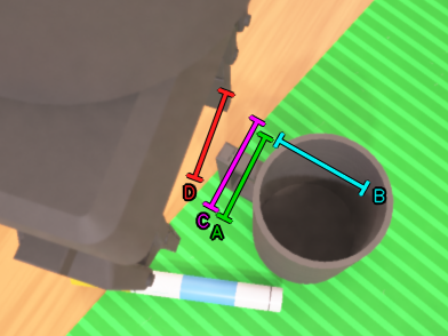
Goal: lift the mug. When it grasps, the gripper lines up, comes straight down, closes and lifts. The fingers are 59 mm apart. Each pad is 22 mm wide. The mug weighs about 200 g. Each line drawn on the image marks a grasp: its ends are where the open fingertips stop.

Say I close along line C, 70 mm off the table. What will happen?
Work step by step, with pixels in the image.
Open fingertips: (210, 206) and (257, 120)
Way in: clear.
The fingers overlap it by 6 mm from their tips.
Width at the pads: 12 mm
Once gripped, the pads press on it head-on.
Weight: about 200 g
Center of mass: (303, 214), 50 mm horizontally from the middle of where it's gripped
The pads can hold that.
Answer: It's held firmly, and lifts cleanly.
